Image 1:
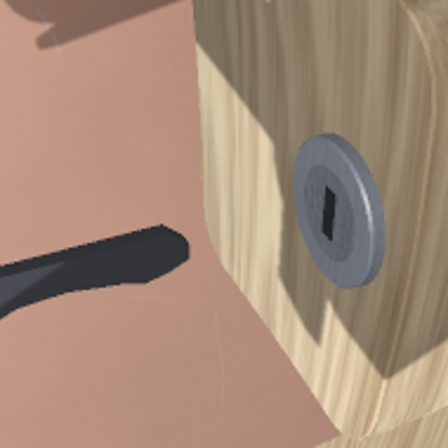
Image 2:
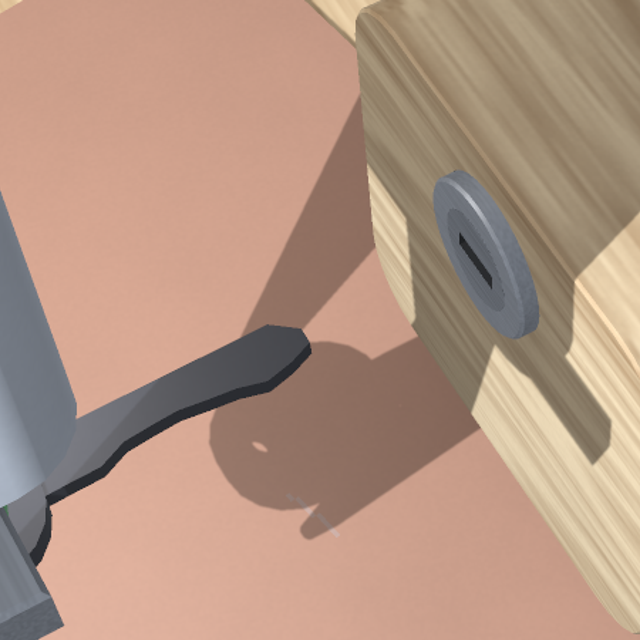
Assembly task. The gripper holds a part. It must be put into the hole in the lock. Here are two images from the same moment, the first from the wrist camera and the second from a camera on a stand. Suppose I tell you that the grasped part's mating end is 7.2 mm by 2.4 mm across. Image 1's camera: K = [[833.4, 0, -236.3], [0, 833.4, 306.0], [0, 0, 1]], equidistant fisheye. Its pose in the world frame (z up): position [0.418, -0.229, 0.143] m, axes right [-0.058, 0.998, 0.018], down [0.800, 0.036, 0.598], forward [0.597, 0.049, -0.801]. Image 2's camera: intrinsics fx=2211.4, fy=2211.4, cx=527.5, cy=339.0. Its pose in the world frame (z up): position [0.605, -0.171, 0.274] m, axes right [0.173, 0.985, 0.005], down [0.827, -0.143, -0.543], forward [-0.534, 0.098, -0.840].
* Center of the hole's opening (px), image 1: (329,213)
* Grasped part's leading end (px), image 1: (186,246)
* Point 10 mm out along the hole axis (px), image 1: (267,231)
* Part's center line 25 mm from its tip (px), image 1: (2,294)
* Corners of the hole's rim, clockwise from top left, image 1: (325,184), (336,195), (331,242), (321,231)
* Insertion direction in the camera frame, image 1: [0.95, -0.25, -0.17]
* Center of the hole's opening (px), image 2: (475,260)
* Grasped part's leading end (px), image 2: (306,340)
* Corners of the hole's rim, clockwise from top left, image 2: (459,230), (492,276), (492,290), (459,244)
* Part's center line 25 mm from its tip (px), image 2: (106,440)
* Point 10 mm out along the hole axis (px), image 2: (400,296)
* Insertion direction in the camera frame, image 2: [0.86, -0.43, 0.28]
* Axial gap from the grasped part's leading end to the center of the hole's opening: 22 mm
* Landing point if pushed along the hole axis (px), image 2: (473,260)
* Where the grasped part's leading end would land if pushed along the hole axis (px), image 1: (326,207)

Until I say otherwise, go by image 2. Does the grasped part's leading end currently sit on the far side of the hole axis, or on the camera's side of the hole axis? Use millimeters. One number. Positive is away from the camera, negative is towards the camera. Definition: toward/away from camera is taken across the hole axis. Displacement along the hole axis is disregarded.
1

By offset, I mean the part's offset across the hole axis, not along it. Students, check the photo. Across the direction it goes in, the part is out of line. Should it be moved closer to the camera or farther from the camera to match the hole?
Closer

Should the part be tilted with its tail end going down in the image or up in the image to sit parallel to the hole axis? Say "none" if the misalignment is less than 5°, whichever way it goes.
none
